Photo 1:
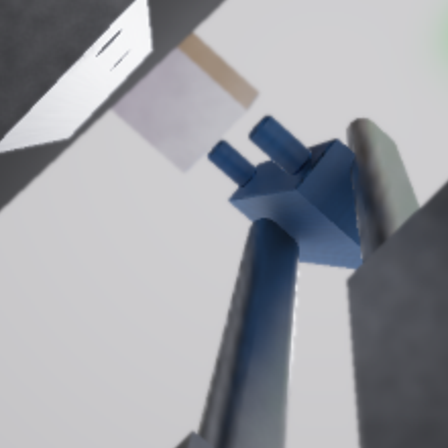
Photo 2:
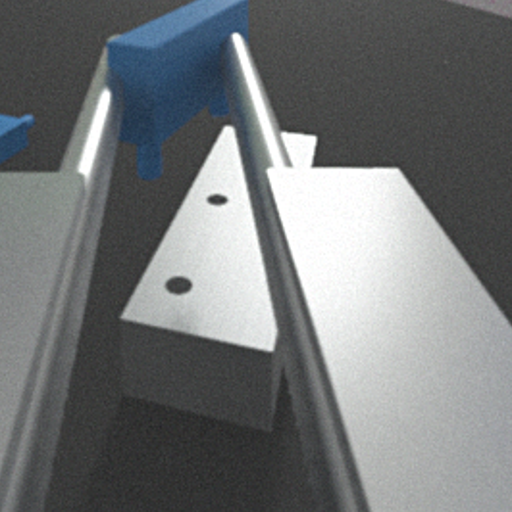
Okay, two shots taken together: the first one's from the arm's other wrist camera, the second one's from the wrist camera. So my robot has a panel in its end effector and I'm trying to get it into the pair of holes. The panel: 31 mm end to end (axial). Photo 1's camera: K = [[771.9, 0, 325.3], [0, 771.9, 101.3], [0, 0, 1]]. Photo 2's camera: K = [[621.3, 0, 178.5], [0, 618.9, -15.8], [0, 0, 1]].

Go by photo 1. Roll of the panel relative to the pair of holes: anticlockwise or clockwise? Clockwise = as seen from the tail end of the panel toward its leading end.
Clockwise
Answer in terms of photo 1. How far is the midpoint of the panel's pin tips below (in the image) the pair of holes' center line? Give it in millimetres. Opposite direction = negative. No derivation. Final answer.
-2.7
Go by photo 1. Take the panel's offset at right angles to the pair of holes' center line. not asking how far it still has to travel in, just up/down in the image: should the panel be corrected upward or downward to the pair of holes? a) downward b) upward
a
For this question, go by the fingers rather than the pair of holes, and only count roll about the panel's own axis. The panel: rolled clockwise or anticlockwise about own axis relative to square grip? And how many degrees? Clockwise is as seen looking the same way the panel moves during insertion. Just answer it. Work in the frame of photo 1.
Clockwise, 28 deg
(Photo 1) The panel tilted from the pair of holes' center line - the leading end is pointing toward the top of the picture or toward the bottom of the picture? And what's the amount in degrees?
0 deg
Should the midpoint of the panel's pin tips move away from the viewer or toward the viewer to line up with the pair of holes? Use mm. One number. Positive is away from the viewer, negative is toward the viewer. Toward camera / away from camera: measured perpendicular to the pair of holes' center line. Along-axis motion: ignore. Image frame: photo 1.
1.0
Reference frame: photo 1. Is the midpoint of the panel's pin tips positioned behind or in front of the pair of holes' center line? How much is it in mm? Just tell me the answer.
In front, 1.0 mm
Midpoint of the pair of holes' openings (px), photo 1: (115, 52)
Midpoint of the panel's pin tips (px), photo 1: (232, 137)
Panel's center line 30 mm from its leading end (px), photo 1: (352, 243)
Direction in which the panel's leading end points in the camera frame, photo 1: [-0.73, -0.67, -0.14]
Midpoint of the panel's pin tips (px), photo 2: (188, 141)
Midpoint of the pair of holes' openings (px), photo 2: (200, 237)
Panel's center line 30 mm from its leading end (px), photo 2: (187, 18)
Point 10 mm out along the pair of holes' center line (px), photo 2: (200, 200)
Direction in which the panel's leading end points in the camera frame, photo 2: [0.01, 0.98, 0.20]
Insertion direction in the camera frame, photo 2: [0.01, 0.98, 0.20]
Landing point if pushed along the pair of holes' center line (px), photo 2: (188, 238)
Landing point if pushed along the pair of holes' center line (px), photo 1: (125, 41)
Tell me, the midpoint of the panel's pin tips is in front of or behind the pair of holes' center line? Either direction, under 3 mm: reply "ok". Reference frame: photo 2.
ok
